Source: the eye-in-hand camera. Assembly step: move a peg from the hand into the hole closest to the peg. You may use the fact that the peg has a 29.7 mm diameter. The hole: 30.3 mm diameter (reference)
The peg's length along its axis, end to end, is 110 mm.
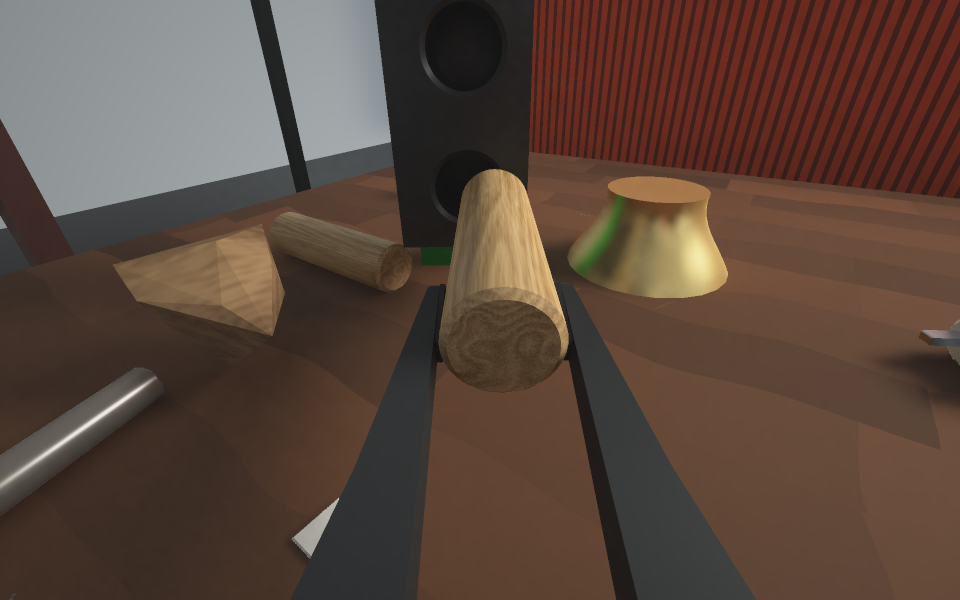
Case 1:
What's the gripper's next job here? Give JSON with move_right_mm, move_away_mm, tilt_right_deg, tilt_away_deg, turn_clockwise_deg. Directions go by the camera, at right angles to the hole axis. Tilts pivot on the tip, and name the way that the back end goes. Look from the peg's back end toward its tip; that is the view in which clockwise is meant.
{"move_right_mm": -11.8, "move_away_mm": -4.7, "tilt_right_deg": 1, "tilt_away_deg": 0, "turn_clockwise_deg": 0}
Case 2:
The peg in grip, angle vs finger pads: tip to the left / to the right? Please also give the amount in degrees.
0.6° right
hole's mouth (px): (468, 189)
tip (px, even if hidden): (494, 201)
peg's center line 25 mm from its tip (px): (495, 220)
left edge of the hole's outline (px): (434, 189)
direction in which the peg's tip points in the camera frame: [0.01, -0.50, 0.86]
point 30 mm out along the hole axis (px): (466, 210)
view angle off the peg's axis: 17.1°
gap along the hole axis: 4 mm
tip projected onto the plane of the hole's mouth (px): (494, 199)
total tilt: 0.6°
